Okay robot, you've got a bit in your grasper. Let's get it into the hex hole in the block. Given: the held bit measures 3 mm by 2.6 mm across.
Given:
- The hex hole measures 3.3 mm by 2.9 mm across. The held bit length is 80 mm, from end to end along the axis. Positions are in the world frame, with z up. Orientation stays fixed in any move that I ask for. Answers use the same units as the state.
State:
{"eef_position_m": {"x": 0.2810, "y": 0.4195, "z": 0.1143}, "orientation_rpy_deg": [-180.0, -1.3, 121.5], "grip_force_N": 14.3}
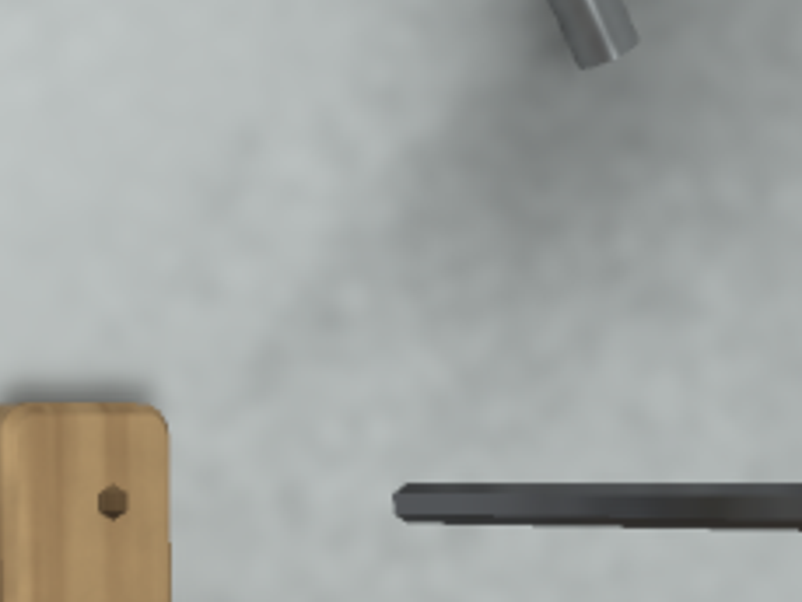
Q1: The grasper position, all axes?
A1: {"x": 0.2810, "y": 0.4195, "z": 0.1143}
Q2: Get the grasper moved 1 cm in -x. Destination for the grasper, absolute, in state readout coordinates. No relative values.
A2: {"x": 0.2710, "y": 0.4195, "z": 0.1143}
